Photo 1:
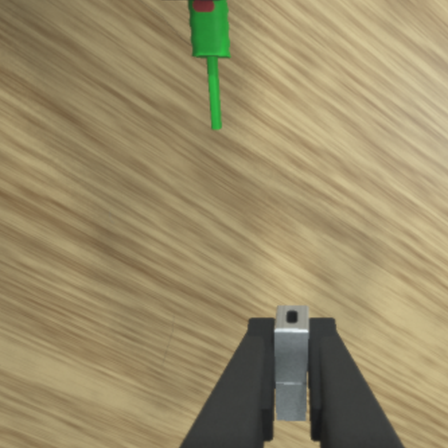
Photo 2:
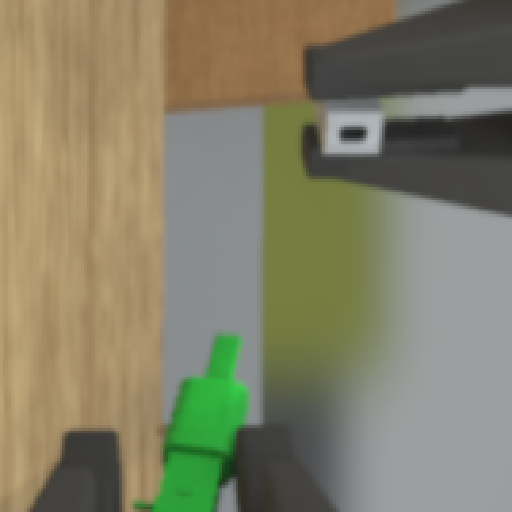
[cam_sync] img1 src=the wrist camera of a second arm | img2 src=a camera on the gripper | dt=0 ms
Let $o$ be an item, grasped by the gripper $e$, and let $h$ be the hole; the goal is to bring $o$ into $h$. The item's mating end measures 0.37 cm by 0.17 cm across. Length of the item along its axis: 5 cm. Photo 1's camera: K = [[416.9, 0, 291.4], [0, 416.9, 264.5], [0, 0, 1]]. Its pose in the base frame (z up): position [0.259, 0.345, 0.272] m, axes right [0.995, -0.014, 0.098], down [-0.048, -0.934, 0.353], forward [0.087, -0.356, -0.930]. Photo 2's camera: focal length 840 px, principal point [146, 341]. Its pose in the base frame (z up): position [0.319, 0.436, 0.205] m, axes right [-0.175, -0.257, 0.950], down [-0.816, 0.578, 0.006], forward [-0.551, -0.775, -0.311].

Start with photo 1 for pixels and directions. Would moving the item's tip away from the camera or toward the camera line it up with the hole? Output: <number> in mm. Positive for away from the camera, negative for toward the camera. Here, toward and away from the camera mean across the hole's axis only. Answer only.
-21

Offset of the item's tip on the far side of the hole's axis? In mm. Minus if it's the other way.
+21

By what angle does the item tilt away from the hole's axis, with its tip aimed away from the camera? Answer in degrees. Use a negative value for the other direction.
-6.9

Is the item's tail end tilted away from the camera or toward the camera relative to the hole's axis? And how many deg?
Away, 6.9 degrees
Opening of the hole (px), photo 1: [292, 316]
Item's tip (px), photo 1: [216, 128]
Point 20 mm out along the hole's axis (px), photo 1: [292, 230]
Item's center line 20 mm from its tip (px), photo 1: [209, 19]
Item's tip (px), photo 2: [228, 339]
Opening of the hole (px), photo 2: [352, 134]
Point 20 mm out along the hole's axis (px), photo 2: [366, 186]
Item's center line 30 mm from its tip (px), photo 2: [190, 491]
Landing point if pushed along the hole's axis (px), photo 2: [233, 226]
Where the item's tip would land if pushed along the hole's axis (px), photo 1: [228, 269]
